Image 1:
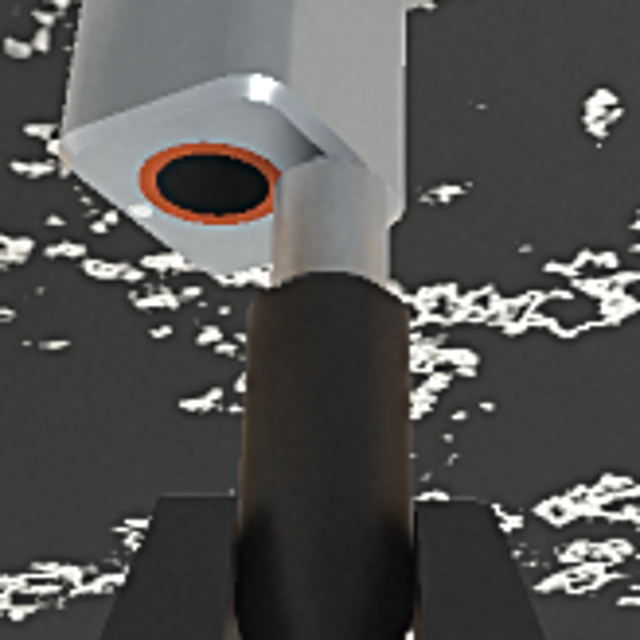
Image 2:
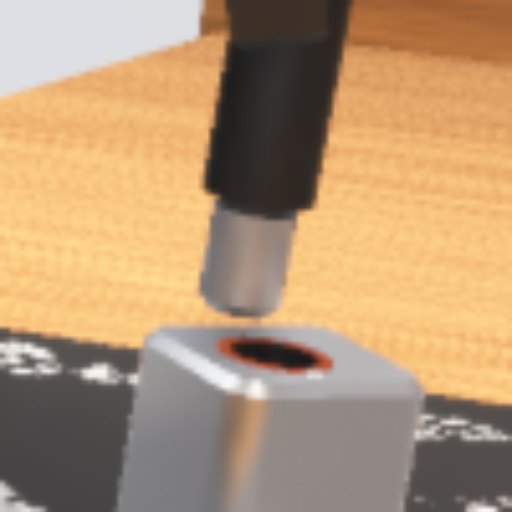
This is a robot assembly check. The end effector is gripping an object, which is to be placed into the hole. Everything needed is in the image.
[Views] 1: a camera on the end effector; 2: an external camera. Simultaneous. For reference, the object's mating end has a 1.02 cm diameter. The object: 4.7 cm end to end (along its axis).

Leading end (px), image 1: (330, 178)
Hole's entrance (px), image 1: (212, 185)
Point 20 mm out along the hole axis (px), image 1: (194, 378)
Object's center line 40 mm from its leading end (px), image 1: (323, 619)
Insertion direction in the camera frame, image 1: [0.04, -0.82, 0.57]
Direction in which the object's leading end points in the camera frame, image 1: [0.02, -0.83, 0.56]
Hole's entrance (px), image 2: (274, 354)
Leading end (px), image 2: (237, 310)
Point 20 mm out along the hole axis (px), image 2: (303, 187)
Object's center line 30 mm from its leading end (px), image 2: (281, 63)
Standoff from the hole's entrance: 1.8 mm
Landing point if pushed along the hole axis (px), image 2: (235, 324)
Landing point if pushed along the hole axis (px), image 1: (331, 161)

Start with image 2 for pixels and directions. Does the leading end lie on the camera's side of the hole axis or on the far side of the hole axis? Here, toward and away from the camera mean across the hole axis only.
Far side

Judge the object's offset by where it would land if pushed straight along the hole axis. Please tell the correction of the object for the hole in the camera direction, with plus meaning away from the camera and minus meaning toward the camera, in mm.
-10.6 mm

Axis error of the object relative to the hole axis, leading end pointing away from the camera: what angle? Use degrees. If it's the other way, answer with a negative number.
-1

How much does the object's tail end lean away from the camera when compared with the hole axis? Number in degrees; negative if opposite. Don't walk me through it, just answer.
1

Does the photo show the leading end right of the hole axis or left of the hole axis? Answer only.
Left

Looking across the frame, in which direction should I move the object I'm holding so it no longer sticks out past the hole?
To the right.

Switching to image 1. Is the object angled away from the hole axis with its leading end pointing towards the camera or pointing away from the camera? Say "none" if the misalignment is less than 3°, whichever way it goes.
none

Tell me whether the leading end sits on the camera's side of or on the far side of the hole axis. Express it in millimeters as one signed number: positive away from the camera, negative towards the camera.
-5.1

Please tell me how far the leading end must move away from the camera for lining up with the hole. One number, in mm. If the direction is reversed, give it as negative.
5.1
